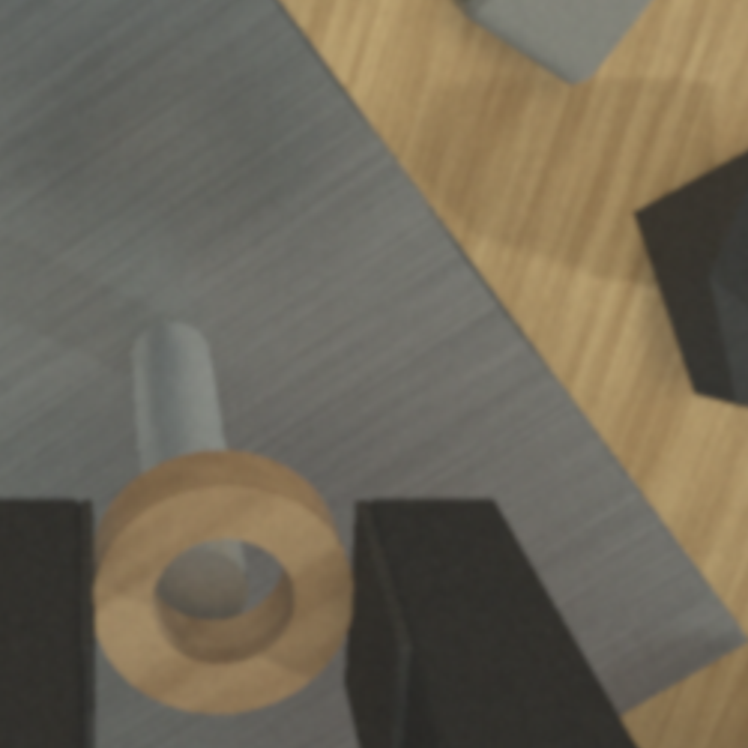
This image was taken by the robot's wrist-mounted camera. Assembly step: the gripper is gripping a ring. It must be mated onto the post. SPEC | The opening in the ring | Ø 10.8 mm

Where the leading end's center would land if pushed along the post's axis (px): x=214, y=556
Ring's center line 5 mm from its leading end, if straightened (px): x=220, y=599
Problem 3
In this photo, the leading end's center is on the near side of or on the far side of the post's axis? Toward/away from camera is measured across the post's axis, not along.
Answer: Near side
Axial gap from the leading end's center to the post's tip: 0.6 mm
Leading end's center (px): x=215, y=560
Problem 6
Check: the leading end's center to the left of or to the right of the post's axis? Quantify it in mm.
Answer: 1.6 mm right
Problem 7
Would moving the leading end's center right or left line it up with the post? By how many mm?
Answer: 1.6 mm left
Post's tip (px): x=198, y=591
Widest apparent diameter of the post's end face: 100 px
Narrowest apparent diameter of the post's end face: 85 px
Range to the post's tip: 13.5 cm
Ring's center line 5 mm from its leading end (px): x=222, y=597
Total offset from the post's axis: 3.5 mm
